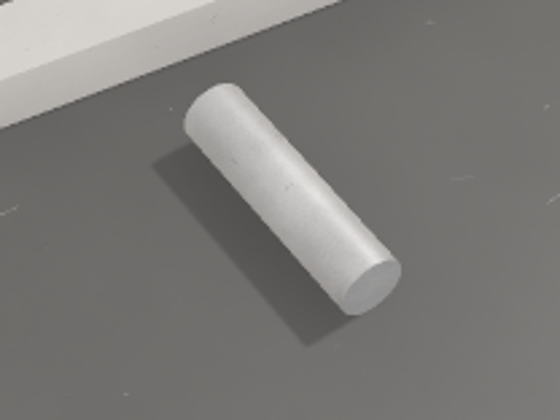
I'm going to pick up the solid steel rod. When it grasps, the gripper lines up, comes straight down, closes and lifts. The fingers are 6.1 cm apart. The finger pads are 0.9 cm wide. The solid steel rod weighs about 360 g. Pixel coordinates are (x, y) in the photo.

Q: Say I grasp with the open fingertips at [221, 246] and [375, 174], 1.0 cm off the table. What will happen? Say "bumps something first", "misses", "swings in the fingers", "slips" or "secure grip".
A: secure grip
